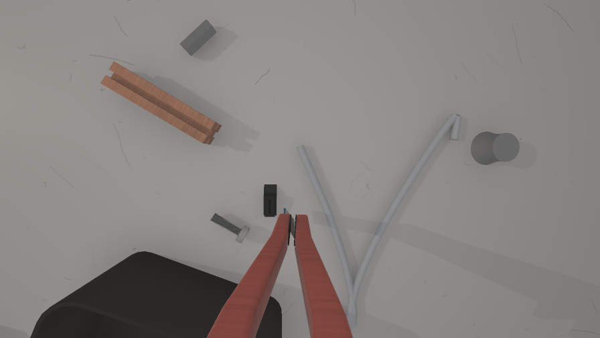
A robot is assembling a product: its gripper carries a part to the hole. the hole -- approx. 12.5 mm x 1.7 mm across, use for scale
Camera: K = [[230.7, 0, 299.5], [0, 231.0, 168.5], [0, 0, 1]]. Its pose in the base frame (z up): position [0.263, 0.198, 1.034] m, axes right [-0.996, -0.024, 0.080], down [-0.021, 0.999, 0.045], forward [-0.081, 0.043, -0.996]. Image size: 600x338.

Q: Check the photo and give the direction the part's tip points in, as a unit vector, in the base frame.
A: [0.11, 0.07, -0.99]

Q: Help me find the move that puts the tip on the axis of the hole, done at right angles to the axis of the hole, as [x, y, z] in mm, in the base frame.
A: [13.0, -4.0, 0.8]

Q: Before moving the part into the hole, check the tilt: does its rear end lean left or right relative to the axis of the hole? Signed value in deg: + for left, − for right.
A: -5.5

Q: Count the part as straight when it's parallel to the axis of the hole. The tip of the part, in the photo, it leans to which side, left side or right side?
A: left

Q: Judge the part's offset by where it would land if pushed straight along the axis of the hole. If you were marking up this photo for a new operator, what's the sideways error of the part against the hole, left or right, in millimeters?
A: Right, 13.1 mm

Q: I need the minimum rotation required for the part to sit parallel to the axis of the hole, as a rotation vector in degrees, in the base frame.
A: [-15, 6, -1]

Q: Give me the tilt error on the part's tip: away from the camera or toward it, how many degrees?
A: Away from the camera, 15.2°

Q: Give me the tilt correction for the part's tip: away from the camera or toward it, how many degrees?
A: Toward the camera, 15.2°

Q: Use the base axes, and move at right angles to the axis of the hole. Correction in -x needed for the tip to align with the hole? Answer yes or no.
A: No

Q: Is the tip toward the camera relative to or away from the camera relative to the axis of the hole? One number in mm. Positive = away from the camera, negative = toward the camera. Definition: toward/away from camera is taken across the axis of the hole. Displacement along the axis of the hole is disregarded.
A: 3.6

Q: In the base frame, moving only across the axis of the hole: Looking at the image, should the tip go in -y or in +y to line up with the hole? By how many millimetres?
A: -y, 4.0 mm

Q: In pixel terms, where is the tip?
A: (284, 214)

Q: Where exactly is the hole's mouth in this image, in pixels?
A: (269, 206)

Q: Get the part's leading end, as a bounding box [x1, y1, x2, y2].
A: [283, 207, 285, 221]

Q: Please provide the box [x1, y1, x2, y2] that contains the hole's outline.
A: [268, 200, 270, 213]

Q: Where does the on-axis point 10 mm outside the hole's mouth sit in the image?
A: (269, 211)

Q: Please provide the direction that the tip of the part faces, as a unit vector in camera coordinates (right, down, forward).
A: [-0.19, 0.02, 0.98]

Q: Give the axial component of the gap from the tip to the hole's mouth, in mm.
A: 7.4 mm

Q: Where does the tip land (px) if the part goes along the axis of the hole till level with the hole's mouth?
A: (284, 211)
